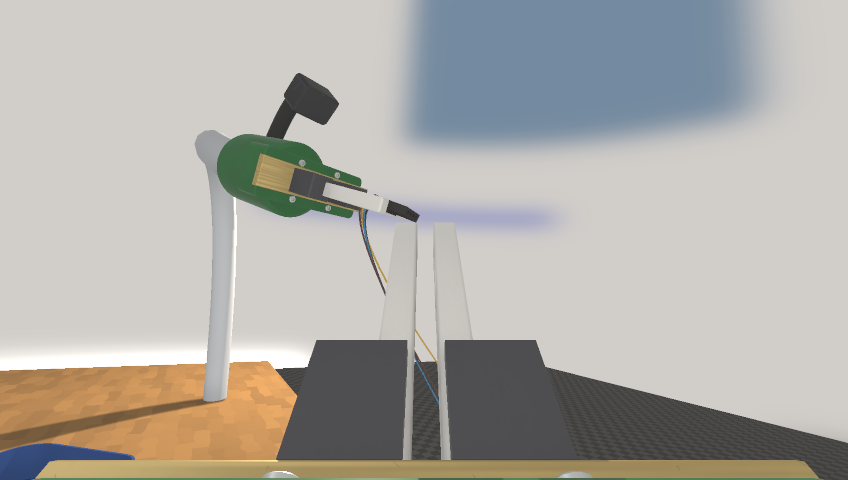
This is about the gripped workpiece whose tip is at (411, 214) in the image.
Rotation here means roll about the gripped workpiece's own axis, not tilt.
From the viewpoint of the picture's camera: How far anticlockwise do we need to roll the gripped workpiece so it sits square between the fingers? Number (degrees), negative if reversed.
9.8
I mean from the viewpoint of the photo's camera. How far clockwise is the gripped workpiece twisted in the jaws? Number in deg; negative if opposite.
9.8
